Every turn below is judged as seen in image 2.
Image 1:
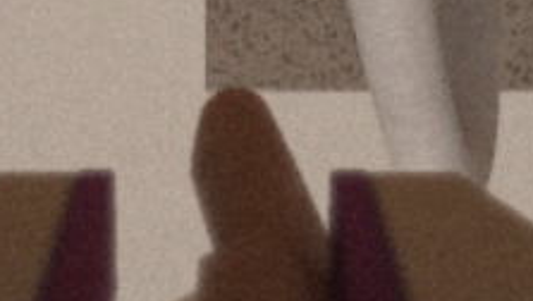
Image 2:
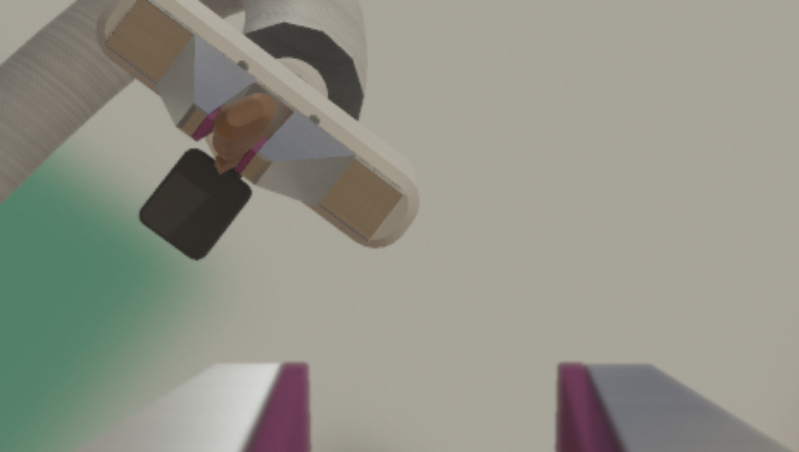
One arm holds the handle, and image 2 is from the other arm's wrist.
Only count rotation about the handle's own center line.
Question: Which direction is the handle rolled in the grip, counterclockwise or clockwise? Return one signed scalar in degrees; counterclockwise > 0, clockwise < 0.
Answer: -25.7
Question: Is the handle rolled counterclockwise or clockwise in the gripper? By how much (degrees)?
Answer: Clockwise, 25.7°
